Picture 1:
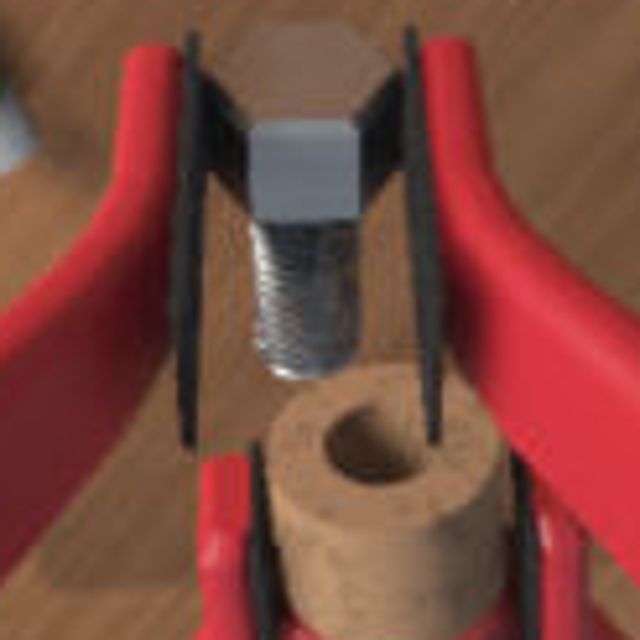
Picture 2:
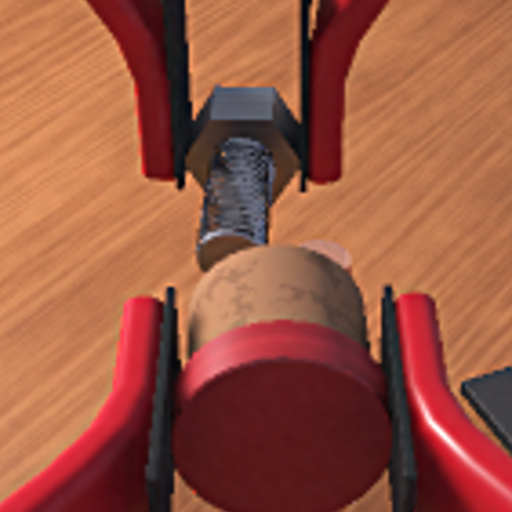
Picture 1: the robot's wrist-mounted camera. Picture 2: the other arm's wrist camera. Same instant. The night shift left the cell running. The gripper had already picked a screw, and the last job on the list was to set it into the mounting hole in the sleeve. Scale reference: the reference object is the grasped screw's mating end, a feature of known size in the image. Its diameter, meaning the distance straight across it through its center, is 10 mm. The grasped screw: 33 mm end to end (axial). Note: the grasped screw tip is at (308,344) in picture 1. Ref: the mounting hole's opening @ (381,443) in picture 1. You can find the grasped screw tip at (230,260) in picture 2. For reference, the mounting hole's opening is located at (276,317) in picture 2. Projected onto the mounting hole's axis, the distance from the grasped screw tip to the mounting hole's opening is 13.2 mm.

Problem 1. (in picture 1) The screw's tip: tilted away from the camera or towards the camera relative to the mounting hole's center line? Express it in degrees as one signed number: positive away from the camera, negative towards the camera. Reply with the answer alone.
5

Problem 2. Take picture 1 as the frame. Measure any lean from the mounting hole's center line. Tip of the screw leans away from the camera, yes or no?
Yes

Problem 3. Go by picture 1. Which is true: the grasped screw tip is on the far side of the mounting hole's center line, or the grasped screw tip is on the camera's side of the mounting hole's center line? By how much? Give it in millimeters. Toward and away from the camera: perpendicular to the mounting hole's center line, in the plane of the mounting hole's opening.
far side, 0.4 mm

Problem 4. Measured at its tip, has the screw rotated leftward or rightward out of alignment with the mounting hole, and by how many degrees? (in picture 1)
Leftward, 4°

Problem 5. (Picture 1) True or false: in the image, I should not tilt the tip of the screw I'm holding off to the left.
True

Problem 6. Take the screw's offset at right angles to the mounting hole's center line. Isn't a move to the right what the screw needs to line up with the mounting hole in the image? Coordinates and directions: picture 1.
Yes
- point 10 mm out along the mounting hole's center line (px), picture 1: (373,365)
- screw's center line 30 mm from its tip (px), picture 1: (302,94)
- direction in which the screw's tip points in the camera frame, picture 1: [0.03, 0.81, 0.58]
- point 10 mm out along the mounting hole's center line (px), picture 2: (274,272)
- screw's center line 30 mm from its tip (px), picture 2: (245,136)
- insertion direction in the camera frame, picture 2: [0.01, 0.60, -0.80]
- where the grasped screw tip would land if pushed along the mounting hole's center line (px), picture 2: (230,319)
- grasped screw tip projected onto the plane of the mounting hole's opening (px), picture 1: (322,447)
